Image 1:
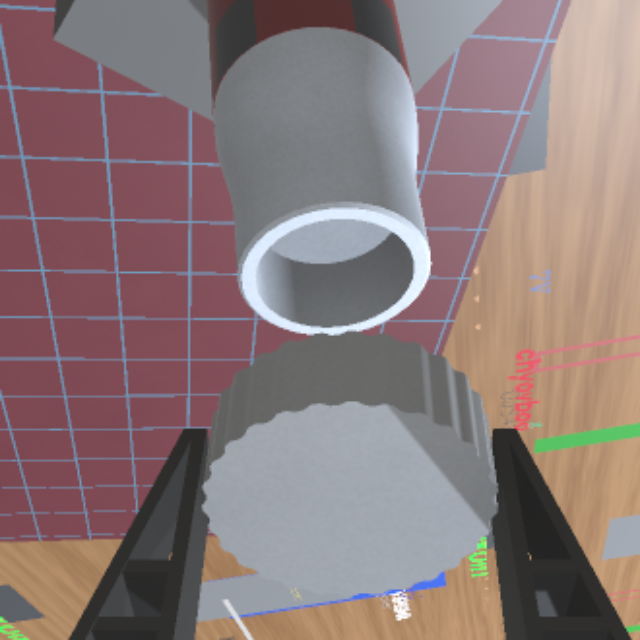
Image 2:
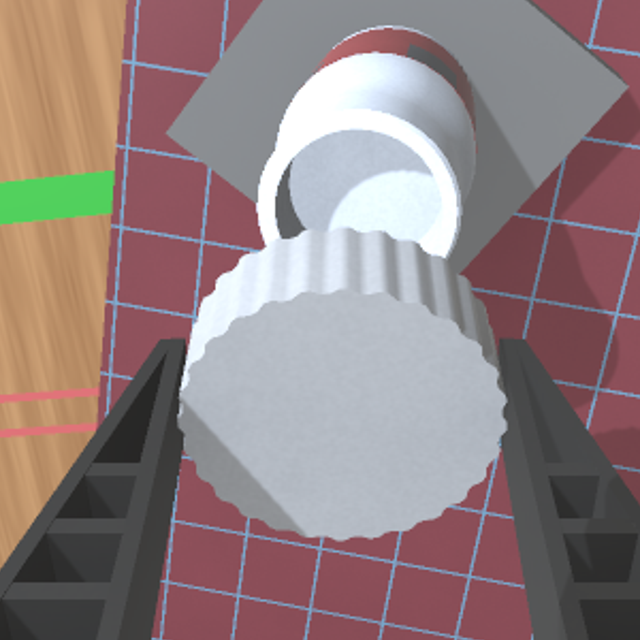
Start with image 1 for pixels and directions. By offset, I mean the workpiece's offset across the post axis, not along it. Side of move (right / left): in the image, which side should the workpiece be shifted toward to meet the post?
Right

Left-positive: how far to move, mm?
-1 mm

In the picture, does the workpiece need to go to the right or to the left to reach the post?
It needs to go to the right.

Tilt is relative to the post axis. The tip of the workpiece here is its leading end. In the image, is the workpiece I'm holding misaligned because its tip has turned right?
Yes

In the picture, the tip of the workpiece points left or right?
right

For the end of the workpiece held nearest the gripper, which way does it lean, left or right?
left

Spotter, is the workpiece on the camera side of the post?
Yes

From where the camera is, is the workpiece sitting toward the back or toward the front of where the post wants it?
front

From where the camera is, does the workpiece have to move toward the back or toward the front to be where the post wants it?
back

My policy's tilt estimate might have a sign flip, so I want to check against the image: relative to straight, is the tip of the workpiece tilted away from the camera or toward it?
The tip is tilted away from the camera.

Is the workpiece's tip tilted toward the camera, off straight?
No.

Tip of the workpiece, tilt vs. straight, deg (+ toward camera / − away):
-13°
